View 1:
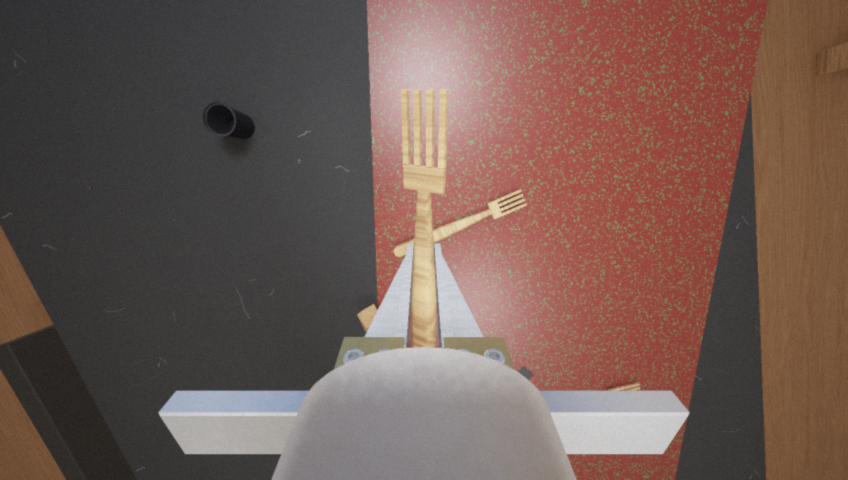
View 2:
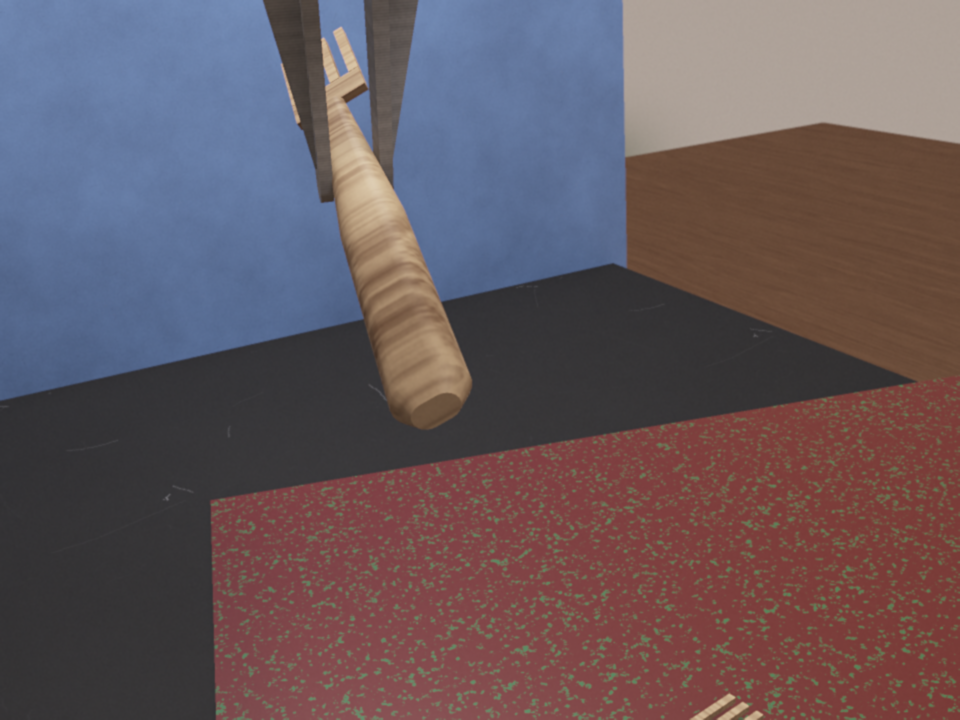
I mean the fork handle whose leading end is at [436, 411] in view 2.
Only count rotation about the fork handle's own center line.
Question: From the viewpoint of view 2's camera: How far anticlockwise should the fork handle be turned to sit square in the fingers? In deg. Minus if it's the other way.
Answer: -27.6
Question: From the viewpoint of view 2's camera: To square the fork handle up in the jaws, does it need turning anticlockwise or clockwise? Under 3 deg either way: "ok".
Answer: Clockwise
